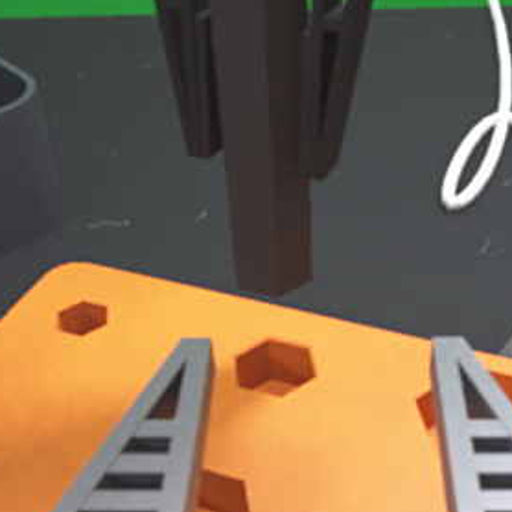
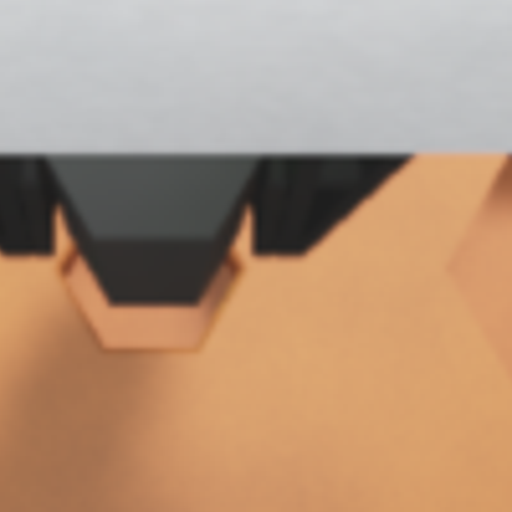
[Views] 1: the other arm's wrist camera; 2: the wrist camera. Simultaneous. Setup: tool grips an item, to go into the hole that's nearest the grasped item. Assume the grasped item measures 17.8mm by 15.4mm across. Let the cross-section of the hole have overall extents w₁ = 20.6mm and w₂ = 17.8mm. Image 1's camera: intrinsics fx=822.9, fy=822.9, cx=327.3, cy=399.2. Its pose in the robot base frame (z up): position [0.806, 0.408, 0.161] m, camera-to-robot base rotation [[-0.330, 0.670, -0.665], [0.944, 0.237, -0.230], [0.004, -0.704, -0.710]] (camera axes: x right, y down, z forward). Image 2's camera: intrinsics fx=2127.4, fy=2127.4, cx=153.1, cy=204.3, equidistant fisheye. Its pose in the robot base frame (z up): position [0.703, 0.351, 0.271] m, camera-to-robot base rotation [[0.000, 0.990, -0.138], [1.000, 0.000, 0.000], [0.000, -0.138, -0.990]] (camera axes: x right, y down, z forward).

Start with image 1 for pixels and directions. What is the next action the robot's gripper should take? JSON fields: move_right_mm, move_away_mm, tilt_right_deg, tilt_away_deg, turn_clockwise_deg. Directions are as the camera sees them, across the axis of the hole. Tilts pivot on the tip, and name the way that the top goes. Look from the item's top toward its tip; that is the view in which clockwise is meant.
{"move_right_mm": -0.7, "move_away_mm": -0.6, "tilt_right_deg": 0, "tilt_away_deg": 0, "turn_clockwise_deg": 0}
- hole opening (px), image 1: [274, 365]
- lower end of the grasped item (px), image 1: [272, 272]
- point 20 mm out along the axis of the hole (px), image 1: [270, 297]
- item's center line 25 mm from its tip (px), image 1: [266, 164]
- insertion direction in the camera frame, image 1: [0.00, 0.70, 0.71]
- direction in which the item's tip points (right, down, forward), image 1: [0.00, 0.70, 0.71]
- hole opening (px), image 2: [150, 268]
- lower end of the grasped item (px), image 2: [153, 232]
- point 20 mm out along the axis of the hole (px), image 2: [150, 247]
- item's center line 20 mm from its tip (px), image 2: [153, 205]
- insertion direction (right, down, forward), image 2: [0.00, 0.14, 0.99]
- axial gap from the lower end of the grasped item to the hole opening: 26.2 mm
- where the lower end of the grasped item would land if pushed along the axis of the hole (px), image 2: [153, 261]
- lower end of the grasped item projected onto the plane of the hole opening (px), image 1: [277, 363]
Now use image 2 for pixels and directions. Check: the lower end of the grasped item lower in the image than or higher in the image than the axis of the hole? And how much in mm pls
0.8 mm higher
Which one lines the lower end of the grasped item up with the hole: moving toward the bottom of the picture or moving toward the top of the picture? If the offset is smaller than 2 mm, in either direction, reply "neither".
neither
